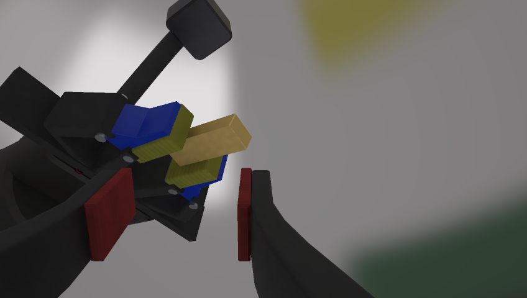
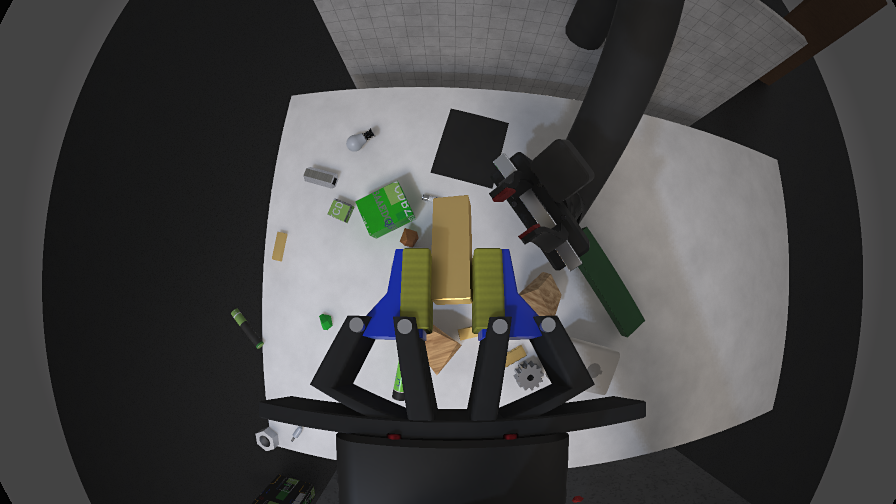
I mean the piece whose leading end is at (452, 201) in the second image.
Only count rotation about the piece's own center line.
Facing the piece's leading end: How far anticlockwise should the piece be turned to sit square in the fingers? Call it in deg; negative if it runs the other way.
10
